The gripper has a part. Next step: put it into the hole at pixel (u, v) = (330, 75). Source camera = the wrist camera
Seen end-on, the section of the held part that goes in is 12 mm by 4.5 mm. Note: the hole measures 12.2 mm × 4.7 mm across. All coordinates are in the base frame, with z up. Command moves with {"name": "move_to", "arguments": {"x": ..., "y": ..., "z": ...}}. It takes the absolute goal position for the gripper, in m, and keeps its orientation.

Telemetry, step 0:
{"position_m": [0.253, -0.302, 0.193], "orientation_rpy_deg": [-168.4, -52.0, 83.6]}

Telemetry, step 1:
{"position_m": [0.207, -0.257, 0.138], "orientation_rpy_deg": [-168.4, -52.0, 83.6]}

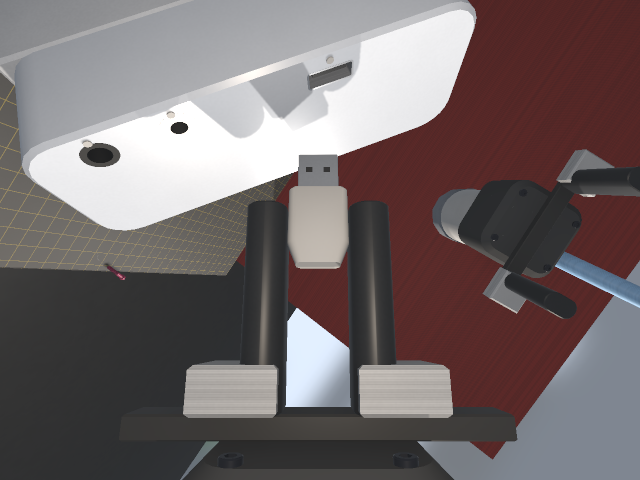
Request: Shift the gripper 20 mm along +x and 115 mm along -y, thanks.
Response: {"name": "move_to", "arguments": {"x": 0.227, "y": -0.372, "z": 0.138}}

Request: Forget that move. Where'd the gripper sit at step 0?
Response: [0.253, -0.302, 0.193]

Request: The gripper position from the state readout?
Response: [0.207, -0.257, 0.138]
